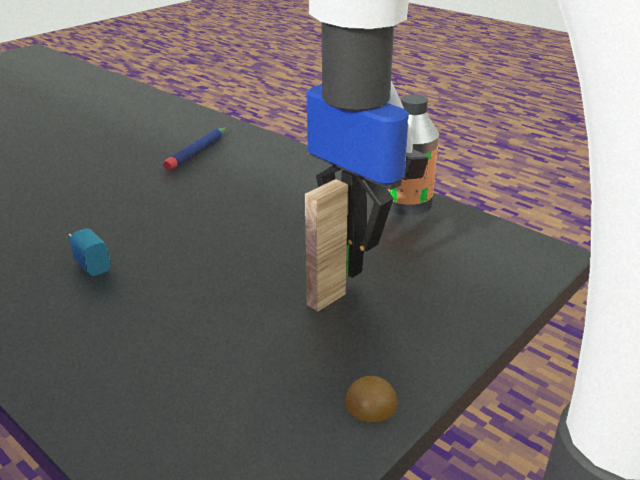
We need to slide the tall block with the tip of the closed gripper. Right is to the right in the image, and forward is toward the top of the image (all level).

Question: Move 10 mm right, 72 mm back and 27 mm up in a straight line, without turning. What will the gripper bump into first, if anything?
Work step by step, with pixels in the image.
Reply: Path of the gripper's tip: [351, 271] to [366, 293]
Height above the table: 13 mm to 40 mm
After 15 mm, a finger hits the tall block at [335, 233].
Answer: The tall block
